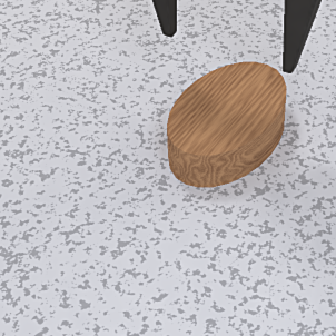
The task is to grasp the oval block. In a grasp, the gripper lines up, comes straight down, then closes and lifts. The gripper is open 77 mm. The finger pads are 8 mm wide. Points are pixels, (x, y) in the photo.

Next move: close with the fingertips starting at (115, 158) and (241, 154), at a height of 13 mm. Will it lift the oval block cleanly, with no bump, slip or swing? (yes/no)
no
